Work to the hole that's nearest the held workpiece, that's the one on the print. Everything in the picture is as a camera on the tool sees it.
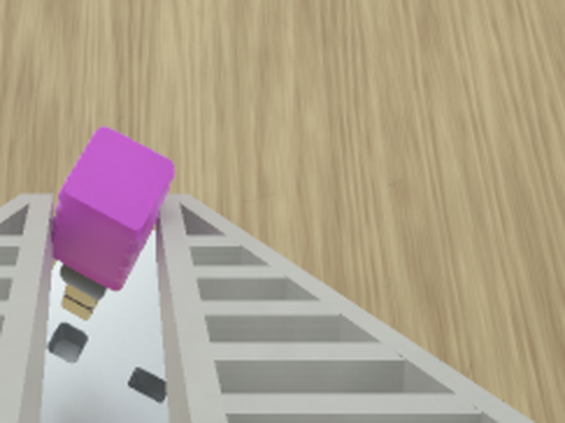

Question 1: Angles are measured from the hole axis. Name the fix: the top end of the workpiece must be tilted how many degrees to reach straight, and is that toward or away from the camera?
3 degrees away from the camera

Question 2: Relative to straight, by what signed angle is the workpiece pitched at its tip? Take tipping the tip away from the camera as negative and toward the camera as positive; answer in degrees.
-3°

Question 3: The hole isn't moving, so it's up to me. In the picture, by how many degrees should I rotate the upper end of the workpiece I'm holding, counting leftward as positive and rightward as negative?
5°

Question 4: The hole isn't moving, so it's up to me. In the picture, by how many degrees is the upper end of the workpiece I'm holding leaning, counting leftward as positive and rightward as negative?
-5°

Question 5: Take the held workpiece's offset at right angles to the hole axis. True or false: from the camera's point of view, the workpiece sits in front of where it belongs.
True

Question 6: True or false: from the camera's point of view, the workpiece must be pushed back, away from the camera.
True

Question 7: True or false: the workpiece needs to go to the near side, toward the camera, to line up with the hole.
False

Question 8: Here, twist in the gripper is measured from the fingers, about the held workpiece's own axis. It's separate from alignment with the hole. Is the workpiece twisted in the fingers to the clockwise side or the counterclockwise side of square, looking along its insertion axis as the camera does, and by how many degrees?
the clockwise side, 27 degrees

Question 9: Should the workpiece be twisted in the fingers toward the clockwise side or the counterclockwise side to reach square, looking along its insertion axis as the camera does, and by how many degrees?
the counterclockwise side, 27 degrees

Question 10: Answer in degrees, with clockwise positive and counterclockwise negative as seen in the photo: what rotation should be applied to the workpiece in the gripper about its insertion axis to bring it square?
-27°

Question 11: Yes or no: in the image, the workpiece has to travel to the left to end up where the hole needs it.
Yes

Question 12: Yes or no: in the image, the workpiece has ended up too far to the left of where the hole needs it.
No

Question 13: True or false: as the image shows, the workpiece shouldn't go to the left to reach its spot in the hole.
False
